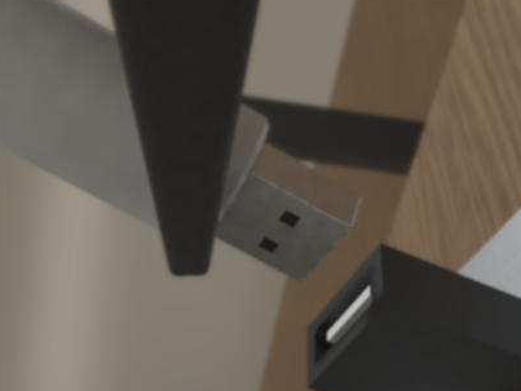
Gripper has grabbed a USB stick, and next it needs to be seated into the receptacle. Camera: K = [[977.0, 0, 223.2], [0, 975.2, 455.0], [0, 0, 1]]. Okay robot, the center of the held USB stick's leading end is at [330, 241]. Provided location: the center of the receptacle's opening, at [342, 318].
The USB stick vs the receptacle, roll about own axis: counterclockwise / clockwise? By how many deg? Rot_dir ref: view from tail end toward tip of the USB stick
clockwise, 10°
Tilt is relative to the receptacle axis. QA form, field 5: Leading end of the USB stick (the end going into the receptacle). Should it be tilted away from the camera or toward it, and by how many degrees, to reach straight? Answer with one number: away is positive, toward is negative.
9°
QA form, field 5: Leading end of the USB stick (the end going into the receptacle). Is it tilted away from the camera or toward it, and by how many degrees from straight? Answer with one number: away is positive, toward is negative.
-9°
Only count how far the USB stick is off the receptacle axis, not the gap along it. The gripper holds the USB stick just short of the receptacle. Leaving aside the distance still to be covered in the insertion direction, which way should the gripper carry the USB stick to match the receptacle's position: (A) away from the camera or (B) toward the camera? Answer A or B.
A
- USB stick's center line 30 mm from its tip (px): [76, 102]
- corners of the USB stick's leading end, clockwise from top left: [362, 195], [352, 227], [300, 284], [311, 254]
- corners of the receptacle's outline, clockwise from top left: [370, 268], [372, 303], [315, 364], [315, 331]
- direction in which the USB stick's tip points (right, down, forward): [0.88, 0.42, 0.21]
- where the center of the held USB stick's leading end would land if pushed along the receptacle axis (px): [390, 264]
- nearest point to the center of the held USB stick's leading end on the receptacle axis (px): [285, 297]
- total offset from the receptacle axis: 10.3 mm
